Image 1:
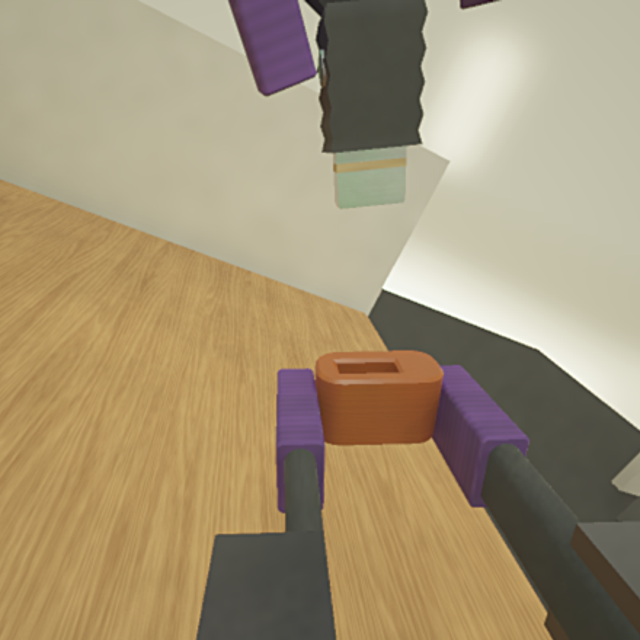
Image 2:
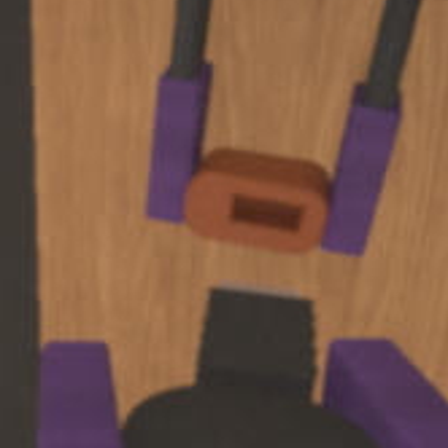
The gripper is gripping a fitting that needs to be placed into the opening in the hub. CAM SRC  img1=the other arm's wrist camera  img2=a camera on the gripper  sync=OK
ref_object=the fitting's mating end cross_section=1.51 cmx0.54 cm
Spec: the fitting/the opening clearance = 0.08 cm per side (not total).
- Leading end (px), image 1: x=369, y=204
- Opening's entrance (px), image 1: x=367, y=365
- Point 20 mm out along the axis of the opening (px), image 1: x=373, y=297
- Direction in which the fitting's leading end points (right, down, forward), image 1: [0.09, 0.89, 0.44]
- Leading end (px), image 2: x=258, y=295
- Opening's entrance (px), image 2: x=266, y=215
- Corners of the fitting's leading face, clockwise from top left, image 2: x=223, y=280, x=297, y=289, x=293, y=311, x=220, y=302
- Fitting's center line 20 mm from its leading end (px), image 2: x=254, y=351
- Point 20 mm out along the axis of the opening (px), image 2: x=256, y=249
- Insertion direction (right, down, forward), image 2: [0.30, -0.46, 0.83]
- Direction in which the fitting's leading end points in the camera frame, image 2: [0.22, -0.48, 0.85]
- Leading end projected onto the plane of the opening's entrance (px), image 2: x=278, y=212
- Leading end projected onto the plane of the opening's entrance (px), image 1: x=358, y=367
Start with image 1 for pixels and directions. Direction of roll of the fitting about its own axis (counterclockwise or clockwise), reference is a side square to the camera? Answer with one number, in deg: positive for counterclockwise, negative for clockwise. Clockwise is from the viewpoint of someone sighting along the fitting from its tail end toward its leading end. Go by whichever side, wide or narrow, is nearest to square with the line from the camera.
13
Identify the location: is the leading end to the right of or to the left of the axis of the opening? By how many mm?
Left, 3 mm
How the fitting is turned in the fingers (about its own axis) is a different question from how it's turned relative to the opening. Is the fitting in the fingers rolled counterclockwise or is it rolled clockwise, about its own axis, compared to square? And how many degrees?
Clockwise, 1 deg
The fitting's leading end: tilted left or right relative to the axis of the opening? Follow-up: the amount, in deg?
Right, 5 deg
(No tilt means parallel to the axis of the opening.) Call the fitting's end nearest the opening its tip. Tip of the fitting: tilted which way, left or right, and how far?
5° to the right
